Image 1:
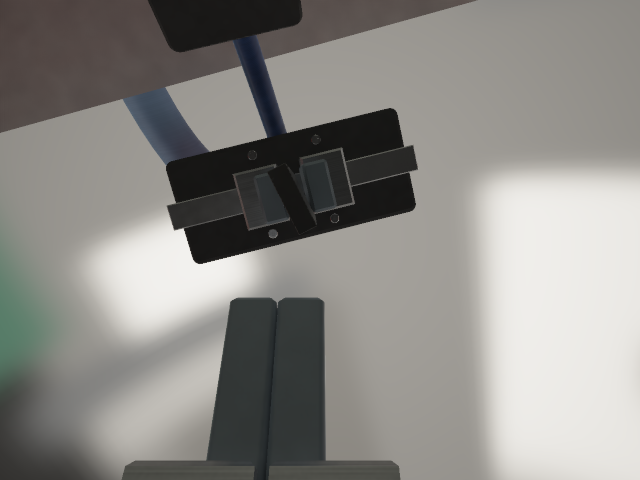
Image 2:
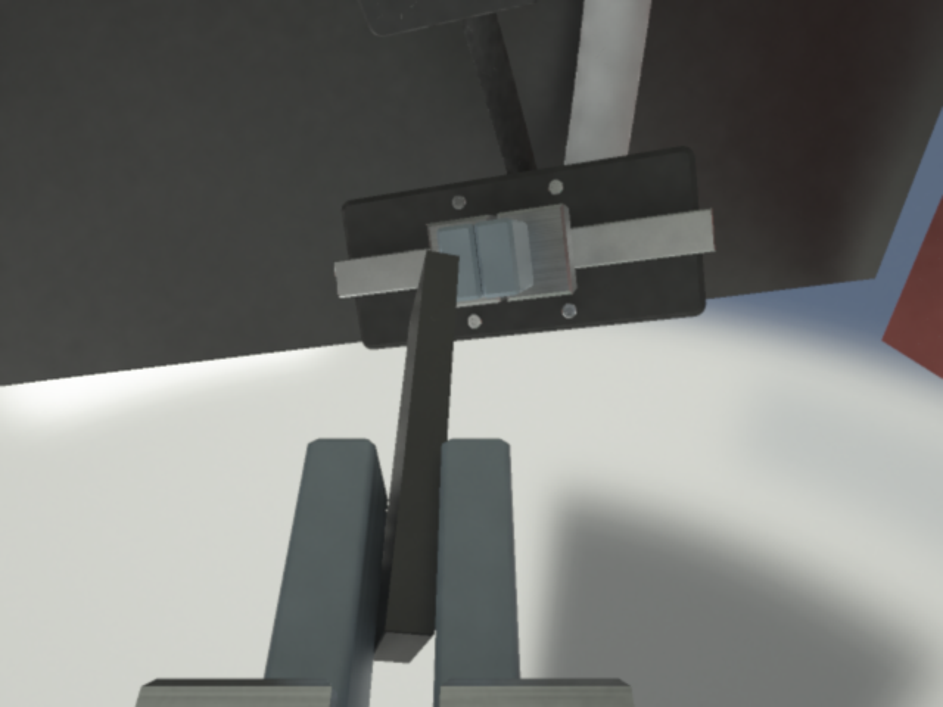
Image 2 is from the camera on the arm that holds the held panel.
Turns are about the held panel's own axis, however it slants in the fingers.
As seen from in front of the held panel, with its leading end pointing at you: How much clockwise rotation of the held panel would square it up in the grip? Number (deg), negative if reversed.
13
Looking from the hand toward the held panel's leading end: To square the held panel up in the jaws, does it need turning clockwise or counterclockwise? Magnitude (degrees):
counterclockwise, 13 degrees
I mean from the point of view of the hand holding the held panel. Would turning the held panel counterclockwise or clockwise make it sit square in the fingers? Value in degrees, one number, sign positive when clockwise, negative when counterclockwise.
-13
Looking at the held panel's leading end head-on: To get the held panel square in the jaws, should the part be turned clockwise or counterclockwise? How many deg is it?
clockwise, 13 degrees
